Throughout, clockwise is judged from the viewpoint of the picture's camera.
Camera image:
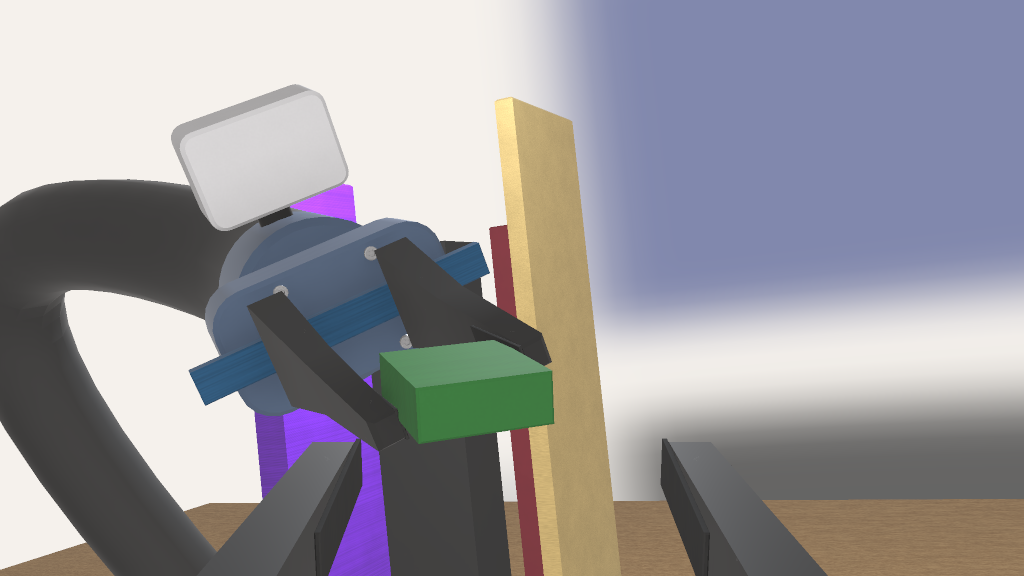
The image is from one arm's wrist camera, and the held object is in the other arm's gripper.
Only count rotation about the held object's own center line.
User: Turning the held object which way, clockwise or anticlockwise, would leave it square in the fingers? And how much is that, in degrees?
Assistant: Anticlockwise, 19°

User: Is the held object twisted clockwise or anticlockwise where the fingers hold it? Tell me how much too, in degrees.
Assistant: Clockwise, 19°

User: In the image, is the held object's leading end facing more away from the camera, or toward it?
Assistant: Toward
